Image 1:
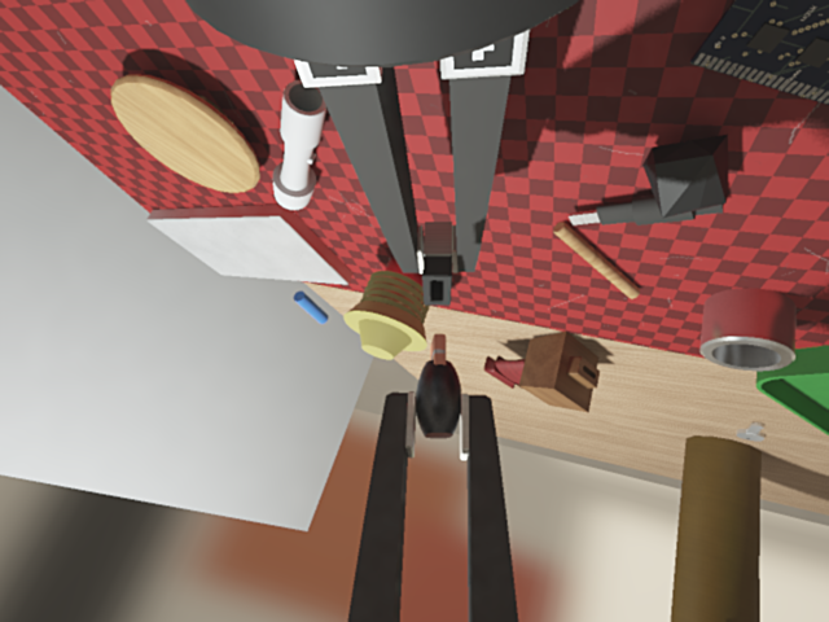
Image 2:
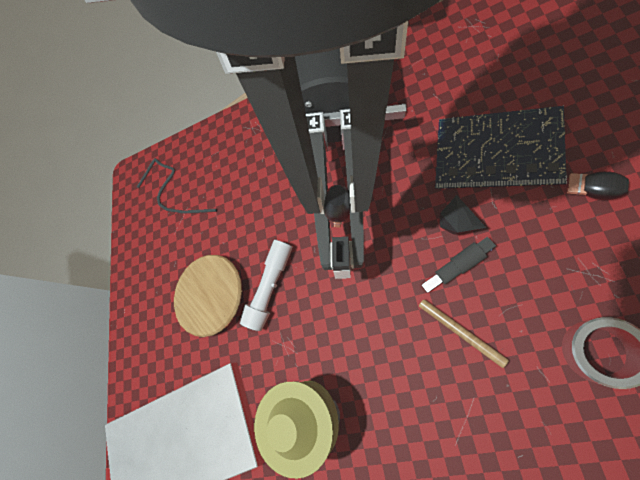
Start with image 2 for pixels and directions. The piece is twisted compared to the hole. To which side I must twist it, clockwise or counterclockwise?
Counterclockwise
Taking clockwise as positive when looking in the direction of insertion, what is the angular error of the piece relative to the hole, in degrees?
7°
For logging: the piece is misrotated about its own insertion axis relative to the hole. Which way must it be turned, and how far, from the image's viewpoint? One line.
counterclockwise 7 degrees
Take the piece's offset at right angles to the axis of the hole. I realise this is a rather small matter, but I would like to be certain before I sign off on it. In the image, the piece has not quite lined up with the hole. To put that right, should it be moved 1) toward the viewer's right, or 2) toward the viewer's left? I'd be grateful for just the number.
2
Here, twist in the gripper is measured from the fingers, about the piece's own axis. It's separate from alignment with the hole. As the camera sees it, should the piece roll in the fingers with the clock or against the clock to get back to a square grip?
against the clock
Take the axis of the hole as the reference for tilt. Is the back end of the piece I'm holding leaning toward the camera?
Yes.
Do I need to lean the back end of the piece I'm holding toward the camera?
No.
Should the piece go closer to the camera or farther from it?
Closer
